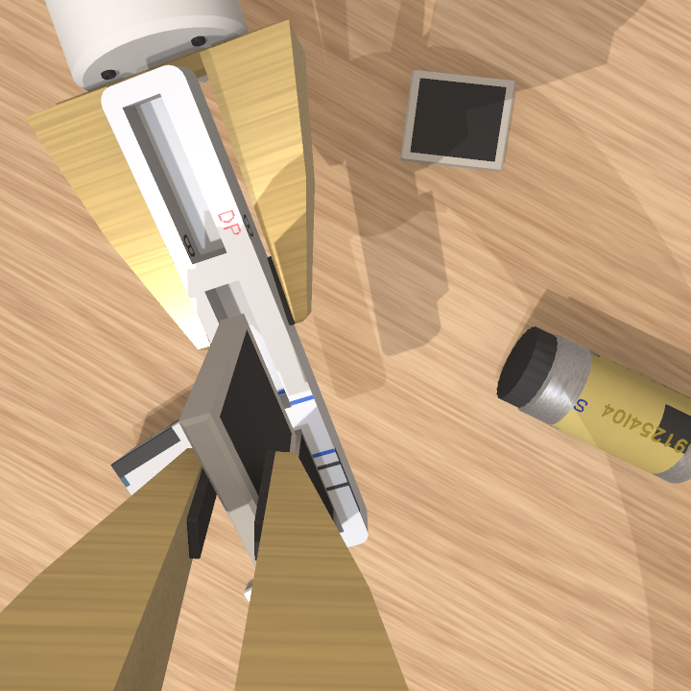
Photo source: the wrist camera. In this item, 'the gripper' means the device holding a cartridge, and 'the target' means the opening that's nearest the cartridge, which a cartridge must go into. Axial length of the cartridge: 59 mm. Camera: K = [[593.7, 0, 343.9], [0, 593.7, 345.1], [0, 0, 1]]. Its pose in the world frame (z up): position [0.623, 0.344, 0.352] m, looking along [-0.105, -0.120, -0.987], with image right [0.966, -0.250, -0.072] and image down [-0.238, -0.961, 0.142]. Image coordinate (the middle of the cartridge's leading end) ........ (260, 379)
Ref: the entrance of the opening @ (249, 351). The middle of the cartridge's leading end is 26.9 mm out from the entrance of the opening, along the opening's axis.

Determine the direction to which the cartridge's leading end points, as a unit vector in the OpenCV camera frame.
[-0.02, -0.45, 0.89]
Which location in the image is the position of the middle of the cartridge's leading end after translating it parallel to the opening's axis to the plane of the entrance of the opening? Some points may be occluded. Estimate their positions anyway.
(270, 347)
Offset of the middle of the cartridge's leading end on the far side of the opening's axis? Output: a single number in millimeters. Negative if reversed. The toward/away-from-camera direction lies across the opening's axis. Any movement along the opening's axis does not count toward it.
-4.3
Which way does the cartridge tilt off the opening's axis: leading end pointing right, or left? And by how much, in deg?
left, 2°
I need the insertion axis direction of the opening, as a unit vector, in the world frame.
[0.00, 0.27, -0.96]
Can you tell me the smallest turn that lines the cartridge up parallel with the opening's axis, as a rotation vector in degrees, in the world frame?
[-3, 0, 0]
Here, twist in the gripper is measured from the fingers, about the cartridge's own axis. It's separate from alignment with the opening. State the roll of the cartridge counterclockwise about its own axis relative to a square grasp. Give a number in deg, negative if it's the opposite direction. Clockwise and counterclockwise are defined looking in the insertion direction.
21
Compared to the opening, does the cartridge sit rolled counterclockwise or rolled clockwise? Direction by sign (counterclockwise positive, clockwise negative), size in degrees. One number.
-1
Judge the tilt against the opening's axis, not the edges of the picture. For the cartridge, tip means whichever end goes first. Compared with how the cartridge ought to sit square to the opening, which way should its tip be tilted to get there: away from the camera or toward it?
Away from the camera
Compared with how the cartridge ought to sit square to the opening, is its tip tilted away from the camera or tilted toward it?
Toward it
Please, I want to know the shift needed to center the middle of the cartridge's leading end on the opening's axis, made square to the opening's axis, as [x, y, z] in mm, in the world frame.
[-7.9, 0.3, 0.1]
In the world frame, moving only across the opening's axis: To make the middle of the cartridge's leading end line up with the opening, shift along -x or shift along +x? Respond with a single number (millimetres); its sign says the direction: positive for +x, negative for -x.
-7.9
